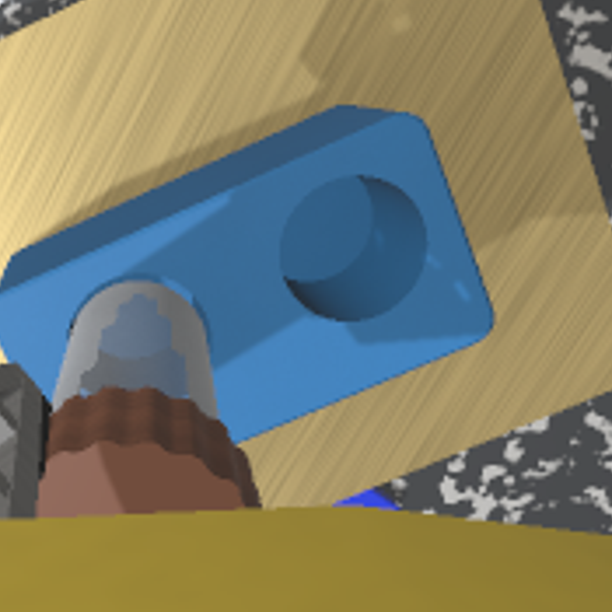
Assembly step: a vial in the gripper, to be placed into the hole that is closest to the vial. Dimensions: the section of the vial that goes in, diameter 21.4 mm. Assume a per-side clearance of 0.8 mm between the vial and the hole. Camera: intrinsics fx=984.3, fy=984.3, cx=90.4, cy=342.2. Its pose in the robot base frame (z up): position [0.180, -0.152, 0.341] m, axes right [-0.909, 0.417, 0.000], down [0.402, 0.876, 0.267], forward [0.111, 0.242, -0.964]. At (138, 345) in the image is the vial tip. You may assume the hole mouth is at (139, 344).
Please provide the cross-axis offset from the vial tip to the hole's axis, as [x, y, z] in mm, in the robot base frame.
[-0.1, 0.4, 0.0]

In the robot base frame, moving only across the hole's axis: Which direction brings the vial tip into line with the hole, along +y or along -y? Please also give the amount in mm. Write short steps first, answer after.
Move right ≈ 0.2 mm, along [-0.97, 0.25, 0.00]
Move to the far side ≈ 0.3 mm, along [0.25, 0.97, 0.00]
y: 0.2 × 0.25 + 0.3 × 0.97 = 0.3 mm
So: +y, 0.3 mm

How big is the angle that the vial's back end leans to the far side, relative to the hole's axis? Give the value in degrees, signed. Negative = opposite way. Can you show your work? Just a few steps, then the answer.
Tip at (138, 345)
50 mm back along its center line: (130, 481)
If it were straight, that would be at (159, 468)
The difference has a component of 8.5 px to the far side
At about 8.46 px/mm, that's 8.5 / 8.46 = 1.0 mm
Its back end leans asin(1.0 / 50) = 1° that way, so its tip points to the near side
So: 1

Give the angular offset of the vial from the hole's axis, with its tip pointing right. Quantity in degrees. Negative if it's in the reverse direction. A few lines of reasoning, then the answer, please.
Tip at (138, 345)
50 mm back along its center line: (130, 481)
If it were straight, that would be at (159, 468)
The difference has a component of 31.1 px left
At about 9.13 px/mm, that's 31.1 / 9.13 = 3.4 mm
Its back end leans asin(3.4 / 50) = 4° that way, so its tip points right
So: 4

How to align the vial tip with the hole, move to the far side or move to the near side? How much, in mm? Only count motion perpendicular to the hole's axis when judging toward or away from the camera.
Far side, 0.3 mm

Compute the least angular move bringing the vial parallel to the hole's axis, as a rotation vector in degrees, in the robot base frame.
[0, -4, 0]

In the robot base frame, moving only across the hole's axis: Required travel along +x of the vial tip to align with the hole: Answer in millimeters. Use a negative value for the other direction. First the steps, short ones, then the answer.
Move right ≈ 0.2 mm, along [-0.97, 0.25, 0.00]
Move to the far side ≈ 0.3 mm, along [0.25, 0.97, 0.00]
x: 0.2 × -0.97 + 0.3 × 0.25 = -0.1 mm
So: -0.1
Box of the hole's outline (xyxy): [67, 273, 211, 412]
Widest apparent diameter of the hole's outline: 144 px
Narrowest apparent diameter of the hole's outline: 138 px
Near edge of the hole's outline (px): (127, 274)
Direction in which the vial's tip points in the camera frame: [0.06, -0.30, 0.95]
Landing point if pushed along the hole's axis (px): (137, 342)
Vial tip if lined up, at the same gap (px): (140, 347)
